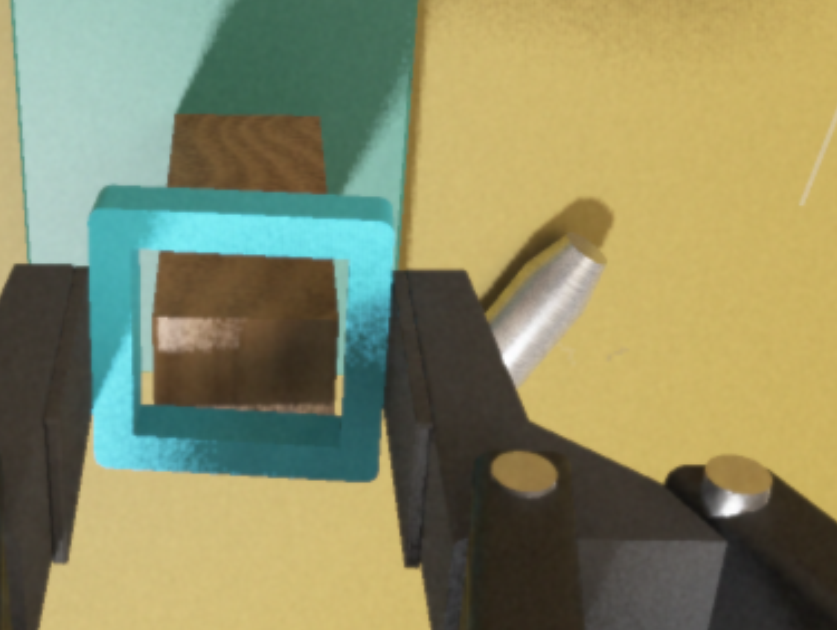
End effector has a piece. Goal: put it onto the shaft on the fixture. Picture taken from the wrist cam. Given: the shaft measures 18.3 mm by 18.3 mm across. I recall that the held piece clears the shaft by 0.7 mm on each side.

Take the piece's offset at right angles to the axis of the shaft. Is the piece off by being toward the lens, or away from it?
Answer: Toward the lens, 10.2 mm.
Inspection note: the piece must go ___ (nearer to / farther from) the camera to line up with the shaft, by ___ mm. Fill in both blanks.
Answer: Farther from, 10.2 mm
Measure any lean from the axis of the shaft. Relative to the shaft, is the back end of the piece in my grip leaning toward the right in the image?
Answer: No
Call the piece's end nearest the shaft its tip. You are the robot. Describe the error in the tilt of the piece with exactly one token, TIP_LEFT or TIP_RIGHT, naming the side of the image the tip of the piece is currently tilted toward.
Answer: TIP_RIGHT
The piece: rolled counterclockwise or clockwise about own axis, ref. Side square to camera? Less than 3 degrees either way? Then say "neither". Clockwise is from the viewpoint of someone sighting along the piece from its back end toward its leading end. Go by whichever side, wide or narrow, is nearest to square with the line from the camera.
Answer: Counterclockwise
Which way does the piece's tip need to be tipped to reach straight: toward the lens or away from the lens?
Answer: Toward the lens, by 5°.
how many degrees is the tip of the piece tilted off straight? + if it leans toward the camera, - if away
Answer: -5°
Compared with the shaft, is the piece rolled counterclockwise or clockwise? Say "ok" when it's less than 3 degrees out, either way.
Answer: ok
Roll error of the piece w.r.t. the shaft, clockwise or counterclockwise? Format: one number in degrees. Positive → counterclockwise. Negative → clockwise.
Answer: 0
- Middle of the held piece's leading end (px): [242, 321]
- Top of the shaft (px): [244, 396]
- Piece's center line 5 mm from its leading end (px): [238, 346]
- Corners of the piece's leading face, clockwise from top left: [98, 182], [394, 196], [377, 450], [104, 434]
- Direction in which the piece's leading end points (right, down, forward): [0.08, -0.41, 0.91]
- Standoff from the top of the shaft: 2.1 mm
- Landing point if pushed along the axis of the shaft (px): [242, 309]
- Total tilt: 6 degrees
